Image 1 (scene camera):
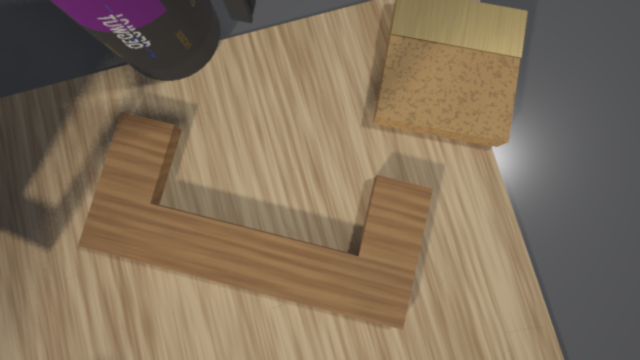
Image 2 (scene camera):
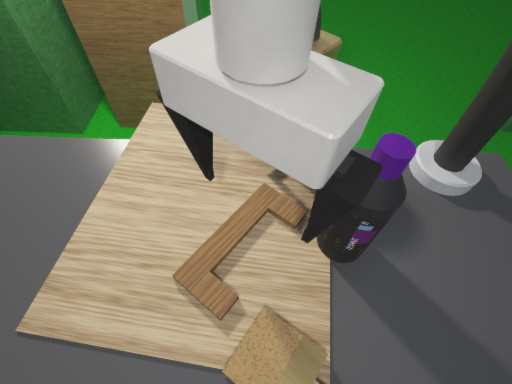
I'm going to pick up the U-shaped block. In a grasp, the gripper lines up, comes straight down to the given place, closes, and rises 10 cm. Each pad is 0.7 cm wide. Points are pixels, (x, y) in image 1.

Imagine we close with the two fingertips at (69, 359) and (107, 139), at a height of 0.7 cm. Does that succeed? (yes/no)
no
